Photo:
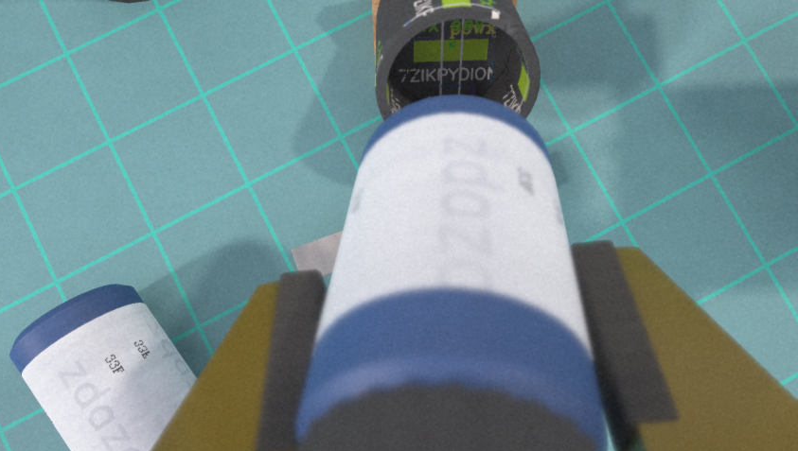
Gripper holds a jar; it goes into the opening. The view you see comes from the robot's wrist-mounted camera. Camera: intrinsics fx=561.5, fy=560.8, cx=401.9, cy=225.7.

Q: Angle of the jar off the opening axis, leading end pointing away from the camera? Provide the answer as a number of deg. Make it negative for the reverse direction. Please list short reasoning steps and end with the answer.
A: If it were straight, the jar would be seen about 37° from end-on
It's seen about 35° from end-on
Its back end leans 37 - 35 = 2° closer to the camera, so its leading end points farther from the camera
Final answer: 2

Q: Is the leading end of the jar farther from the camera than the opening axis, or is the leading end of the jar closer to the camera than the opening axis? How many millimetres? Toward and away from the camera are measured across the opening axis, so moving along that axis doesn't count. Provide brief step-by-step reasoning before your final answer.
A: Leading end at (454, 174), opening at (457, 89)
Gap along the axis ≈ 38.9 mm
Pushed straight in, it lands at (436, 67)
Its miss has a component of 26.8 px closer to the camera
Scale that way ≈ 4.14 px/mm
Offset = 26.8 / 4.14 = 6.5 mm
Final answer: closer, 6.5 mm

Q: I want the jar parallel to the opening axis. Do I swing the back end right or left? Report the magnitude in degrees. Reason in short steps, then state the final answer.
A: Leading end at (454, 174)
30 mm back along its center line: (451, 313)
If it were straight, that would be at (478, 316)
The difference has a component of 26.1 px left
At about 8.03 px/mm, that's 26.1 / 8.03 = 3.3 mm
Its back end leans asin(3.3 / 30) = 6° that way, so its leading end points right
Final answer: right, 6 degrees

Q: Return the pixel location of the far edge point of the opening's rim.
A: (468, 147)

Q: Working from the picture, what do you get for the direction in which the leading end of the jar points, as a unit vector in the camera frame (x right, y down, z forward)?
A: [0.08, -0.65, 0.75]

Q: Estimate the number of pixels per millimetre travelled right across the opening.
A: 4.5

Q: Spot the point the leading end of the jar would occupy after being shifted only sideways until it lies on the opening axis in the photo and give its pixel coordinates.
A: (481, 199)
